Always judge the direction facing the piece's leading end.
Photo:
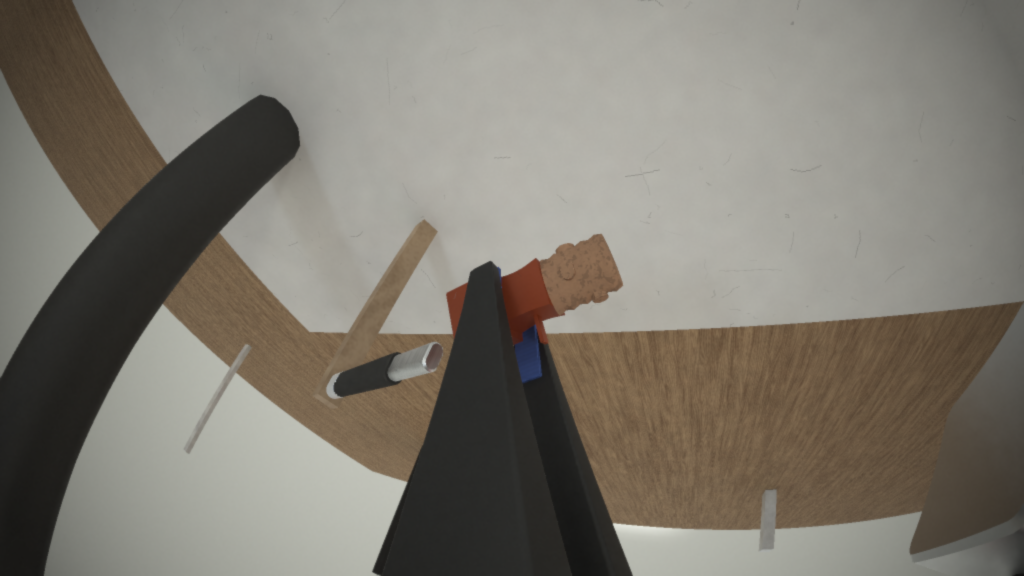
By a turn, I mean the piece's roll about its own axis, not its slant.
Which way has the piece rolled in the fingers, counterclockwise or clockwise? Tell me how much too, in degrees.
clockwise, 19 deg
